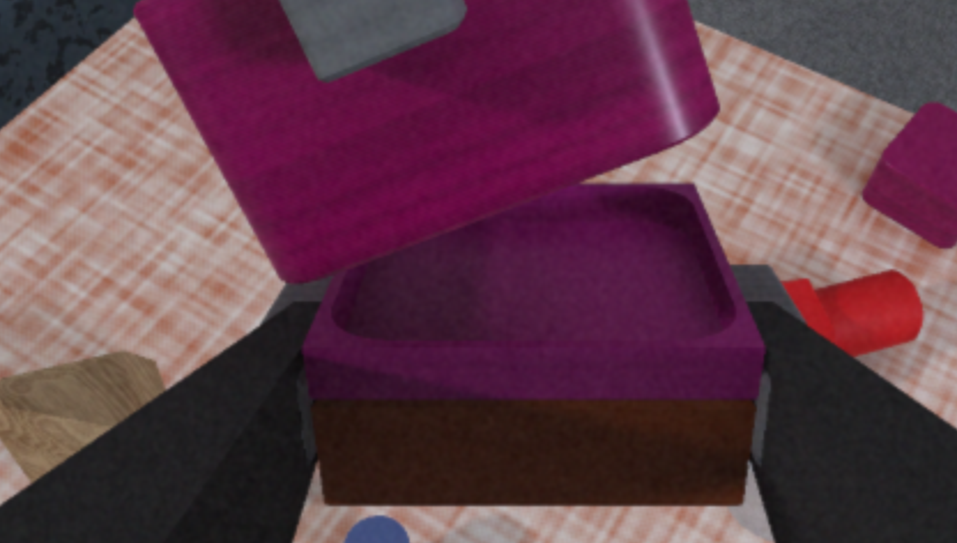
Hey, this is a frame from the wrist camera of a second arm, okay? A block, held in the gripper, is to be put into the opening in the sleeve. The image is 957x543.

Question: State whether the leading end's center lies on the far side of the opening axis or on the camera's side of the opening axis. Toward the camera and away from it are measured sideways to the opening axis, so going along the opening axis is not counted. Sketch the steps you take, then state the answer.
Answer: Leading end at [500, 152], opening at [533, 250]
Gap along the axis ≈ 18.2 mm
Pushed straight in, it lands at [503, 291]
Its miss has a component of 41.3 px towards the camera
Scale that way ≈ 3.33 px/mm
Offset = 41.3 / 3.33 = 12.4 mm
Answer: camera's side

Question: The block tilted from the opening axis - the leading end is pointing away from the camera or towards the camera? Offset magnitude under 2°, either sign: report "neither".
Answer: towards

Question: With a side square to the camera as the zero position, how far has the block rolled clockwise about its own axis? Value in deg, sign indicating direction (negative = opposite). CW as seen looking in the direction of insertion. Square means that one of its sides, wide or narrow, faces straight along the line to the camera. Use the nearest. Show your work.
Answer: Across its leading end, its midline runs from [323, 220] to [691, 78]
Square to the camera, that would run from [318, 229] to [685, 73]
So it's rolled about 8° clockwise
Answer: 8
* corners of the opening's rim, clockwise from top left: [381, 186], [686, 186], [748, 340], [318, 340]
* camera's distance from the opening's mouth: 12.7 cm
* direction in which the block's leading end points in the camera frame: [0.37, 0.85, 0.39]
